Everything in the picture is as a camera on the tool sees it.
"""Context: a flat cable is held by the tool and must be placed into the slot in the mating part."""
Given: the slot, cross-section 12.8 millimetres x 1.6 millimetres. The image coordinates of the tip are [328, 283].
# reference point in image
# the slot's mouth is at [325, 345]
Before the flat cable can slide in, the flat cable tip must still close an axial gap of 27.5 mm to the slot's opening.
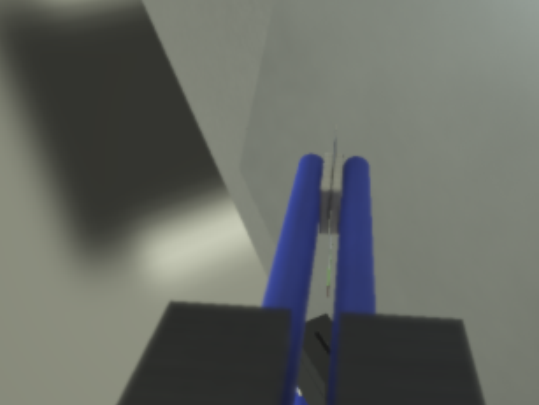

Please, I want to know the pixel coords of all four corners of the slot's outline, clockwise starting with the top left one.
[314, 333], [318, 331], [337, 359], [333, 361]
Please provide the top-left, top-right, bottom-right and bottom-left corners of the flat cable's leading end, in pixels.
[328, 270], [331, 270], [328, 297], [326, 296]
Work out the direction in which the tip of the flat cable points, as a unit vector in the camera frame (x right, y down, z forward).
[-0.04, 0.91, 0.41]
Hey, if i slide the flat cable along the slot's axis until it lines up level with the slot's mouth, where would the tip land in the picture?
[327, 349]
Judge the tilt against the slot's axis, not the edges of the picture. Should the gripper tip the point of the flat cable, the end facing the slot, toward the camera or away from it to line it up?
Away from it
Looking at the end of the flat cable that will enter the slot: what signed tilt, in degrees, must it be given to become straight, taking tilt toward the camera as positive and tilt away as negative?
-1.8°
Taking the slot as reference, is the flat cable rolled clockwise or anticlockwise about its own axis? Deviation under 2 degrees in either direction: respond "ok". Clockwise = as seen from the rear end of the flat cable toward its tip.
clockwise
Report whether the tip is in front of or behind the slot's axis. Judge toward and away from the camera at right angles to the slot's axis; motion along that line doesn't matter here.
in front
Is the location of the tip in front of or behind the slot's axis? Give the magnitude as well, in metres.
in front, 0.0014 m
